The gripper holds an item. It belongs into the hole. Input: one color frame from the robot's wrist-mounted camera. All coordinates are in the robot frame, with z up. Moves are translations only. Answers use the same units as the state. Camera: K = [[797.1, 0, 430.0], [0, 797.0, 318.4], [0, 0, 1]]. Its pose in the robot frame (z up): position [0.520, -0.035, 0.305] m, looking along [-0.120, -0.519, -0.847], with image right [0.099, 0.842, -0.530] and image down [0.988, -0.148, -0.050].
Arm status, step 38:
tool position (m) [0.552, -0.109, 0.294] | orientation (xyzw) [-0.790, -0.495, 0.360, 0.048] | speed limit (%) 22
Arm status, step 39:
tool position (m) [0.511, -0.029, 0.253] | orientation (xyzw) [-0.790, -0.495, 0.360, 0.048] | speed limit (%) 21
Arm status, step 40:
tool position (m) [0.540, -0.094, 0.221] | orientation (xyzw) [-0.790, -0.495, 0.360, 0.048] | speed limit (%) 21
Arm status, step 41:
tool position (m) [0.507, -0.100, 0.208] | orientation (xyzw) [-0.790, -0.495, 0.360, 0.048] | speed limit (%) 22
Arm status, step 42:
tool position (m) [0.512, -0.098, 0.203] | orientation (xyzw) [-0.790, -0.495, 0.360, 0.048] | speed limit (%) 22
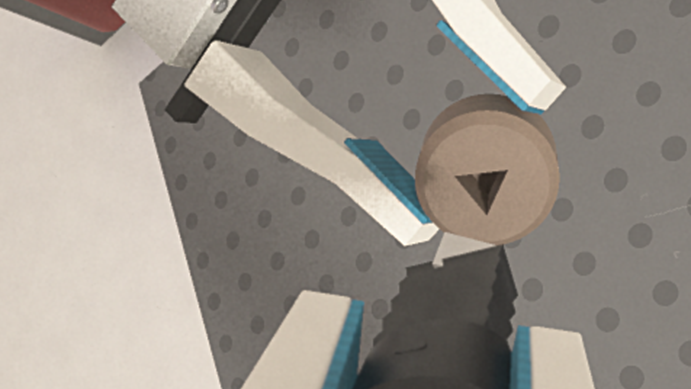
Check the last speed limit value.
22%
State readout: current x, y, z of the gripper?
[0.512, -0.098, 0.203]
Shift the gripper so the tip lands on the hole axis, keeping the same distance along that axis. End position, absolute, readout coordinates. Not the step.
[0.514, -0.098, 0.202]
